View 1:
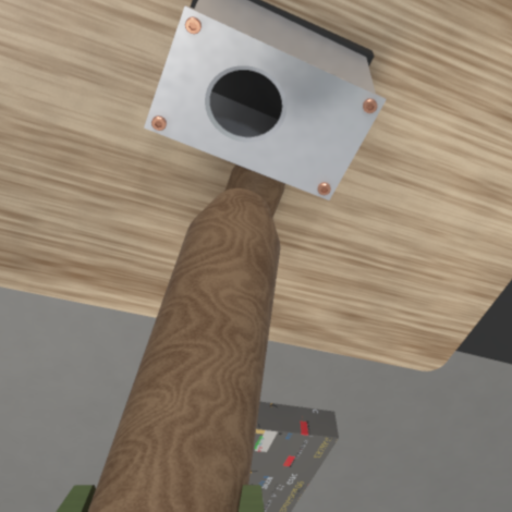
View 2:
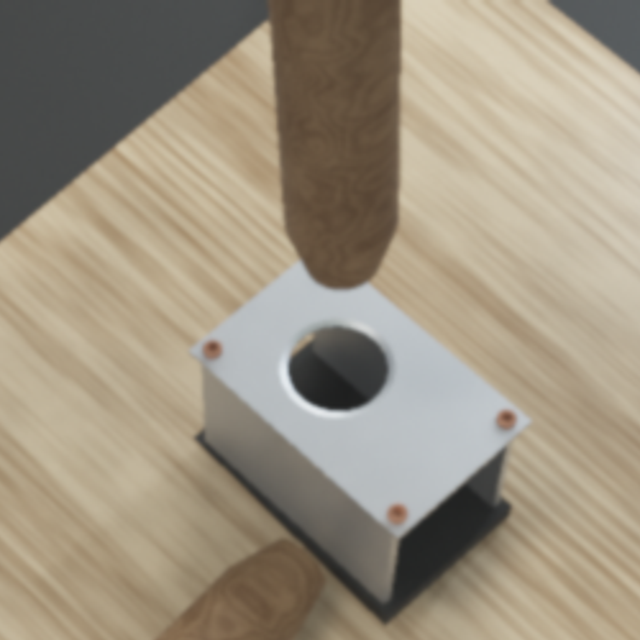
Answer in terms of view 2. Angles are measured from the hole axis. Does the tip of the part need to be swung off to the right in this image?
No.

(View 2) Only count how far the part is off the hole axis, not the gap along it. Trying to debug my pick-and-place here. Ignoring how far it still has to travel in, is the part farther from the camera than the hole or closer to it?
Closer
